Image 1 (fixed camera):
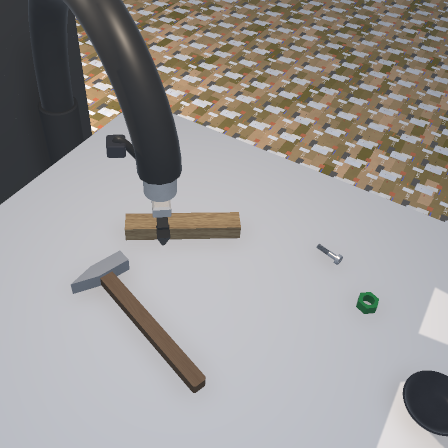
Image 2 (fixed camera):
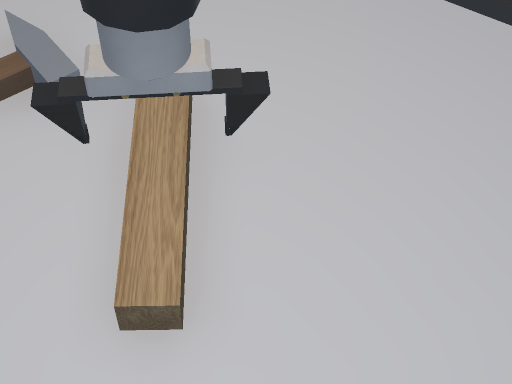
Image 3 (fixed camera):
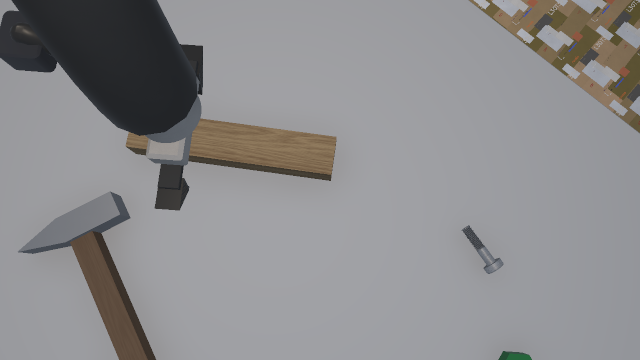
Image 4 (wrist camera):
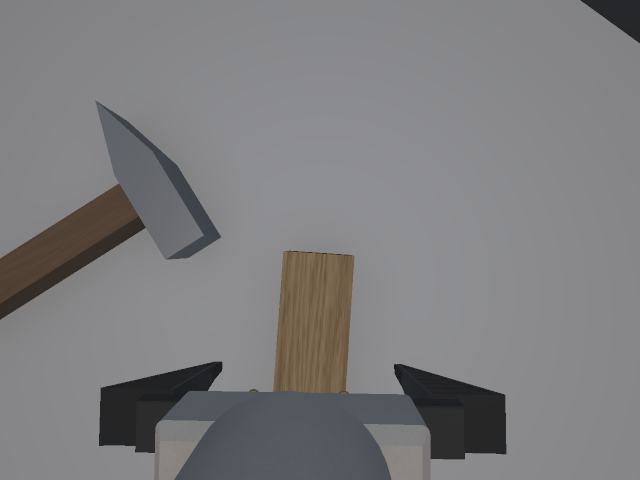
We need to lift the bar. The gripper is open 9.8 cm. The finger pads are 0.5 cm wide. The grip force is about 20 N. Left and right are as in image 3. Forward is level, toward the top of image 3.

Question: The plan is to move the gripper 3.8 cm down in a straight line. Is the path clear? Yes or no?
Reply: No
